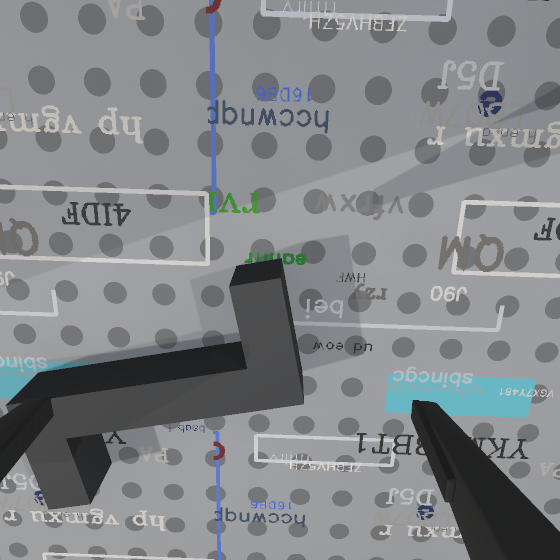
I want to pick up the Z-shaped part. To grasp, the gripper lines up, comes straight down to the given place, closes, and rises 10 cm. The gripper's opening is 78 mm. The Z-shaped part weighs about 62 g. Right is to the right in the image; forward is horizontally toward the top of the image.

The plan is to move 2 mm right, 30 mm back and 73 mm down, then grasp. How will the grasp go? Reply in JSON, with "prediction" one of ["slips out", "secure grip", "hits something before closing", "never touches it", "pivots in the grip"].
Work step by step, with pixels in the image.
Open fingertips: (157, 366) and (362, 367)
Their height above the table: 9 mm
Way in: a finger hits the Z-shaped part at (144, 391).
Answer: {"prediction": "hits something before closing"}
